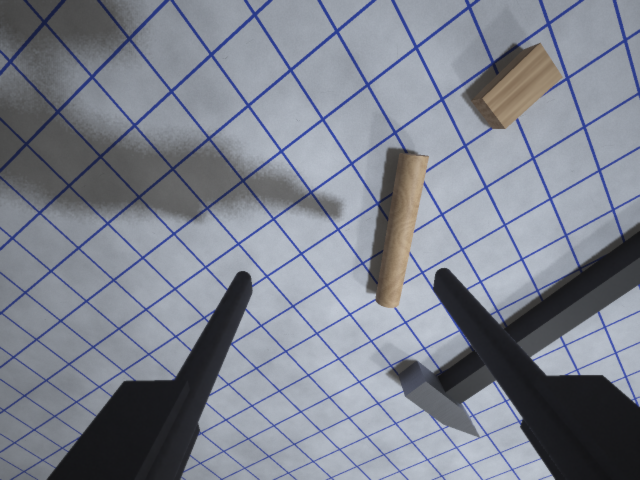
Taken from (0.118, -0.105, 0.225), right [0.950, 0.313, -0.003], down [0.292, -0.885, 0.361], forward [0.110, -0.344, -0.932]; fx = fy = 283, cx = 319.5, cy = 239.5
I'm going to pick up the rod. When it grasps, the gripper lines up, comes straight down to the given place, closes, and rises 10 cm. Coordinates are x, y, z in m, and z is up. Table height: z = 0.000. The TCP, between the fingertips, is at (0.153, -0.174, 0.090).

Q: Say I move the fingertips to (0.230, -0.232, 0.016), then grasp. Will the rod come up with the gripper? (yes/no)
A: no
